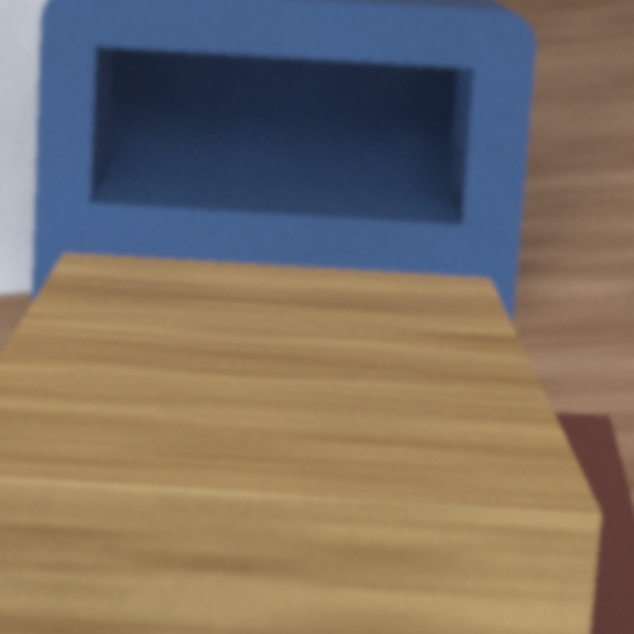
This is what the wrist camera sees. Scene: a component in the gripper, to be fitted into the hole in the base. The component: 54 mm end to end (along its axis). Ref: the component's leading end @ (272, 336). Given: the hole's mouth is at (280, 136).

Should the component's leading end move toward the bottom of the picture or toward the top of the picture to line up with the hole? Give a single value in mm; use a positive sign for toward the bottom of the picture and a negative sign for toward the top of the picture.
-11.4
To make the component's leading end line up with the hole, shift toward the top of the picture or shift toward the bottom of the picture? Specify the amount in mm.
Up, 11.4 mm
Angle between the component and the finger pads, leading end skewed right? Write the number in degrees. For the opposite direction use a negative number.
0
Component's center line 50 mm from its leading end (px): (258, 574)
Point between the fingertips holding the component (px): (264, 470)
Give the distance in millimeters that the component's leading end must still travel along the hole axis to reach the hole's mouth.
Hard to tell when looking along the axis: about 28 to 48 mm. A side view would help.
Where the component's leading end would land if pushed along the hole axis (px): (278, 233)
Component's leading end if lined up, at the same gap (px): (274, 212)
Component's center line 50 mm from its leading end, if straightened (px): (258, 574)
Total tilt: 0°
